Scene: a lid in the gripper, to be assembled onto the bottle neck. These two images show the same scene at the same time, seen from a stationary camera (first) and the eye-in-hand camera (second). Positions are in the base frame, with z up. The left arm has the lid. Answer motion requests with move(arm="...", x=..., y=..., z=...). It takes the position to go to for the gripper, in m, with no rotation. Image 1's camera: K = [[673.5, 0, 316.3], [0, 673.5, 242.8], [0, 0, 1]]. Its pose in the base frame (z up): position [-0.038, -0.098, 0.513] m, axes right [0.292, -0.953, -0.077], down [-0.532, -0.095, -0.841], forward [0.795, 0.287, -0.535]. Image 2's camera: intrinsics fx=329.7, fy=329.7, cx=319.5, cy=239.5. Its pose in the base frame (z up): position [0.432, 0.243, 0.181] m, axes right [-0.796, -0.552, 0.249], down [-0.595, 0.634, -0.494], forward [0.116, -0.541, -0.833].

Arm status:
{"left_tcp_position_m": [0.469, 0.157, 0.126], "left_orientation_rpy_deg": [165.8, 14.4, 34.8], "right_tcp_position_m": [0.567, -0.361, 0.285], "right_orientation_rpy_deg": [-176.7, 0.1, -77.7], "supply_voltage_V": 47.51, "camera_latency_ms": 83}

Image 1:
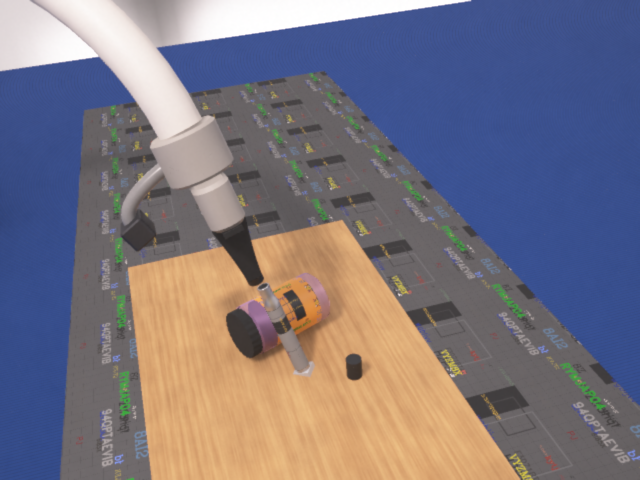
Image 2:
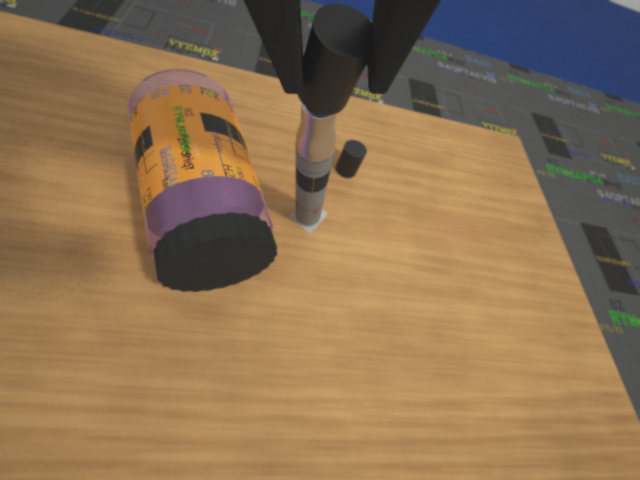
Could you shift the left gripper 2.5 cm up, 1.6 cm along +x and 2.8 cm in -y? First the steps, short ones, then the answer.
Now at [0.469, 0.157, 0.126]
Move by [0.016, -0.028, 0.025]
x: 0.469 + 0.016 = 0.485
y: 0.157 - 0.028 = 0.129
z: 0.126 + 0.025 = 0.151
So: move(arm="left", x=0.485, y=0.129, z=0.151)

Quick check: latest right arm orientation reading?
[-176.7, 0.1, -77.7]

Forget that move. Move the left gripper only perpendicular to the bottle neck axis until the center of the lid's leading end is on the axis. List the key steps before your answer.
Now at [0.469, 0.157, 0.126]
Move by [0.002, -0.003, 0.001]
x: 0.469 + 0.002 = 0.471
y: 0.157 - 0.003 = 0.154
z: 0.126 + 0.001 = 0.127
So: move(arm="left", x=0.471, y=0.154, z=0.127)
